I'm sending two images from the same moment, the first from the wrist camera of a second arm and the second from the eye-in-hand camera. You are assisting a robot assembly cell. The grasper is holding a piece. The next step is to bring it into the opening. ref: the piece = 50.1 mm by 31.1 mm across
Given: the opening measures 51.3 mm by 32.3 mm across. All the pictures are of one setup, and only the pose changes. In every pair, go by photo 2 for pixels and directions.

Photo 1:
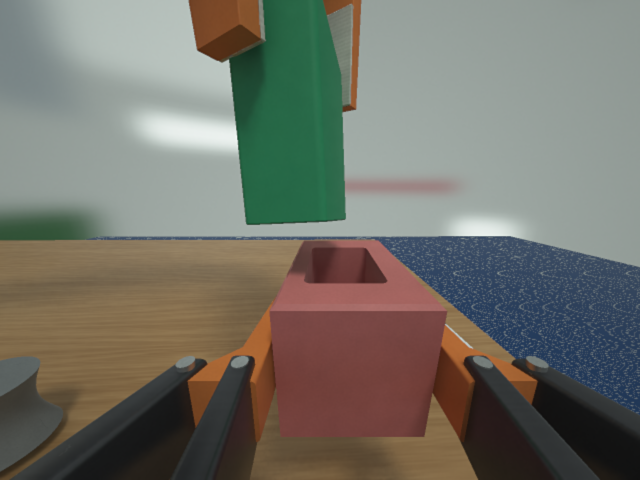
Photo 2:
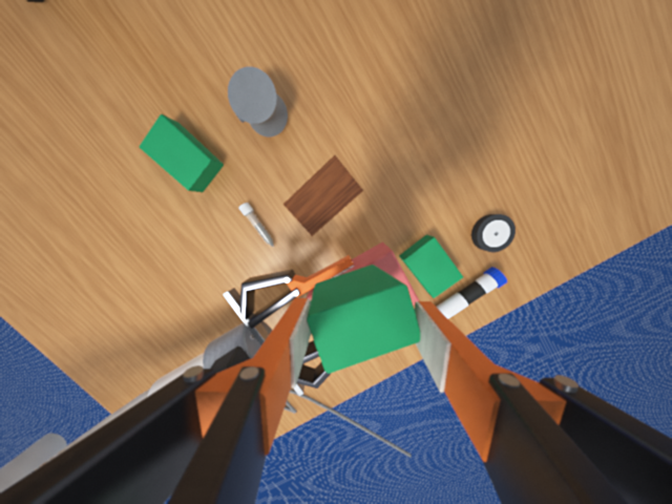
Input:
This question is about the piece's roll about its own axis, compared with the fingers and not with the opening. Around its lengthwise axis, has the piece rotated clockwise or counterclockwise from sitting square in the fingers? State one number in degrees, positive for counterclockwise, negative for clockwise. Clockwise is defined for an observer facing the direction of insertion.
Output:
19
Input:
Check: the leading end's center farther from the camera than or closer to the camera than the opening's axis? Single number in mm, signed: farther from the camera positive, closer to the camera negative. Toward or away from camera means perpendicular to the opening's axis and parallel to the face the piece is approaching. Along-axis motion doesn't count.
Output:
-15.4
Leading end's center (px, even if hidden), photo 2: (350,291)
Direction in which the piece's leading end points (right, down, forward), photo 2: [-0.08, -0.13, 0.99]

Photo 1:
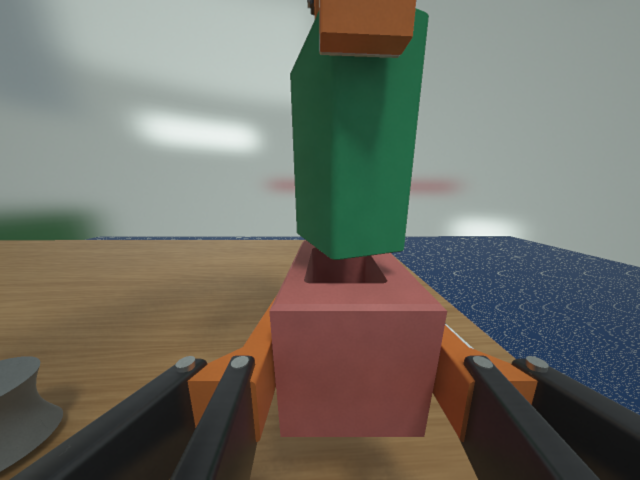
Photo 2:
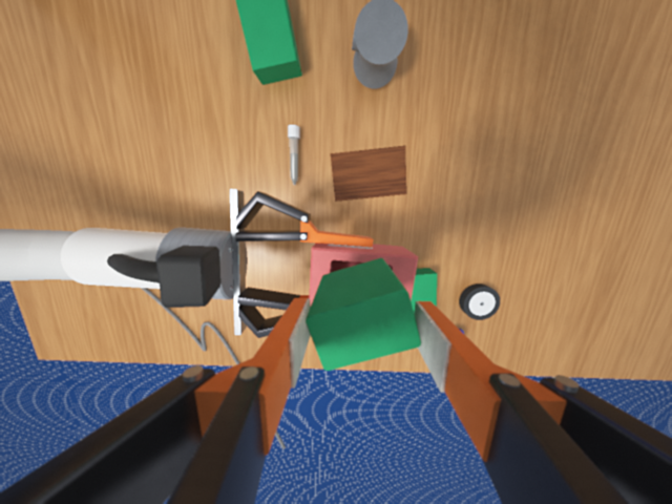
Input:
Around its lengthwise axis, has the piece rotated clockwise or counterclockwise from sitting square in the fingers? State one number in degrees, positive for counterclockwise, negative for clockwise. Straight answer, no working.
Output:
18
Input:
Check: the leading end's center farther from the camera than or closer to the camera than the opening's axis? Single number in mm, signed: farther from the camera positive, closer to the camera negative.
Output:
-1.0
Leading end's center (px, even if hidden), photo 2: (357,284)
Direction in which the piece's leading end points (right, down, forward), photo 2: [0.01, -0.24, 0.97]

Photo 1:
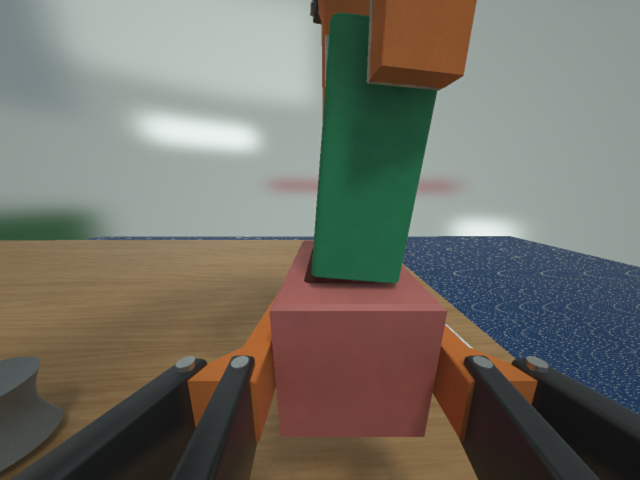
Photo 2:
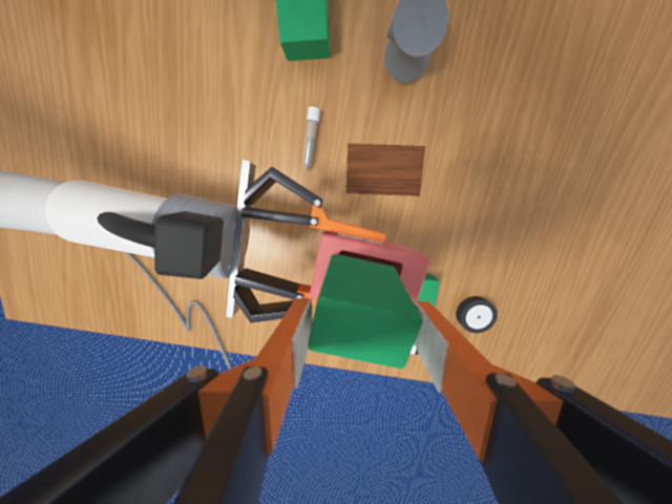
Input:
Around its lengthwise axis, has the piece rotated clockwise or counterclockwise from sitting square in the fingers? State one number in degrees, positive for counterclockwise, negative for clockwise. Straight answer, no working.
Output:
-11
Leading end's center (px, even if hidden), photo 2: (359,278)
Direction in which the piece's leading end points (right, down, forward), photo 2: [0.03, -0.32, 0.95]

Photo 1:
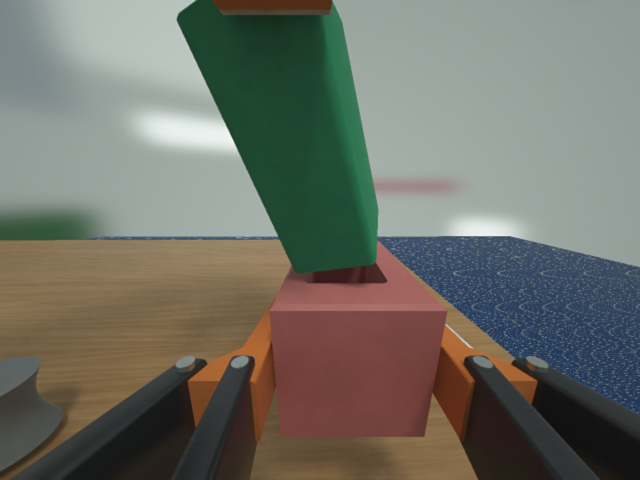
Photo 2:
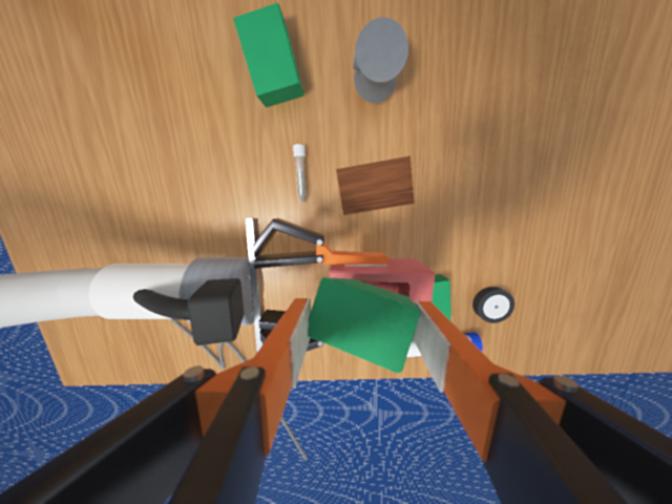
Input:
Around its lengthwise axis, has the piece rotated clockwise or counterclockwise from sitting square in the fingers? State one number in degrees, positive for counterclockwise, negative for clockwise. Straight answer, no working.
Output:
-17
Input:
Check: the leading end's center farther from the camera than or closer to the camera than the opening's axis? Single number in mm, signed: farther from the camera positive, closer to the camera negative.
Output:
-1.9
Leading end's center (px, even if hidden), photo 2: (374,306)
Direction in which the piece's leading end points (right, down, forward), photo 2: [0.23, 0.07, 0.97]

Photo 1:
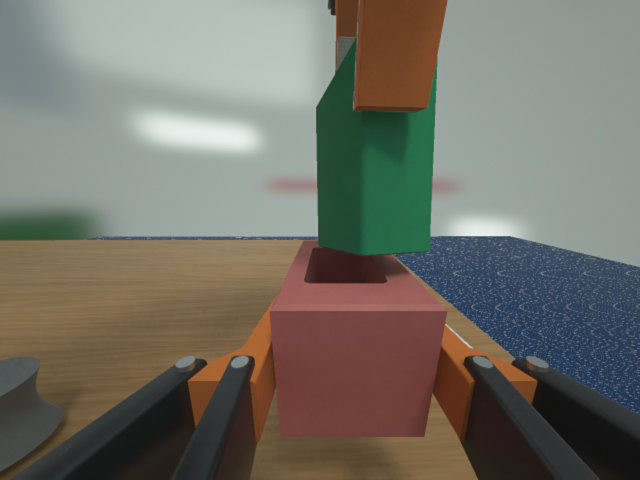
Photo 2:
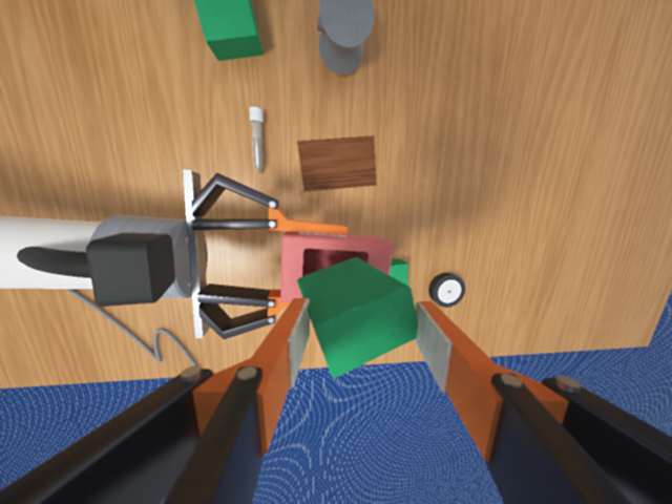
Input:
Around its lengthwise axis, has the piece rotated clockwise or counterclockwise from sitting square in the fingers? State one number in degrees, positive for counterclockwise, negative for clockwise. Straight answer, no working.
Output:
17
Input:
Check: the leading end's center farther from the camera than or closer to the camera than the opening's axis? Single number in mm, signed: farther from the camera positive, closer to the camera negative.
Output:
9.4
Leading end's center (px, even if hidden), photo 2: (333,285)
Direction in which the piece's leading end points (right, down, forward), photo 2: [-0.30, -0.23, 0.92]
